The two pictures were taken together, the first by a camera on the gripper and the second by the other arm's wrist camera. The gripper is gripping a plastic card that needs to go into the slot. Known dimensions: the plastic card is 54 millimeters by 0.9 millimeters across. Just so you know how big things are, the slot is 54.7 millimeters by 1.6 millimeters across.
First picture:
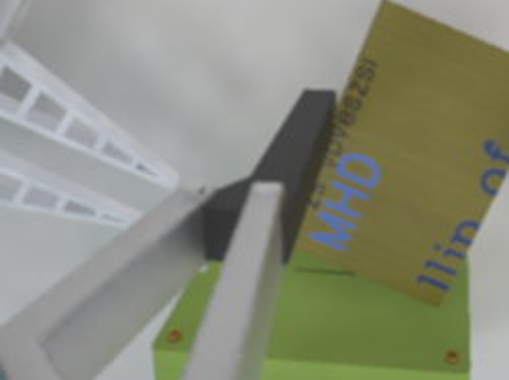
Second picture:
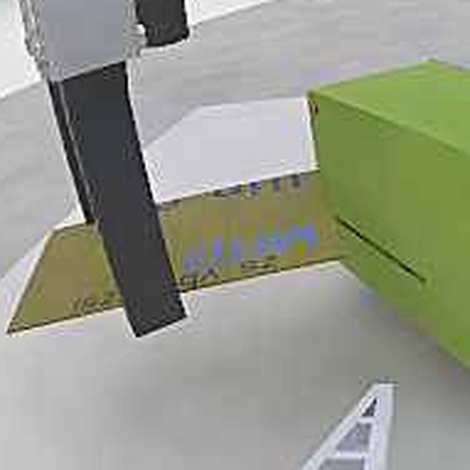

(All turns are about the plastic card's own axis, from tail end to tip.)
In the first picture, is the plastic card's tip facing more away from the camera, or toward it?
away
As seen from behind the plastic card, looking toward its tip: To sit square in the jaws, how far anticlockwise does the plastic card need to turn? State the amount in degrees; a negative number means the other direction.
3
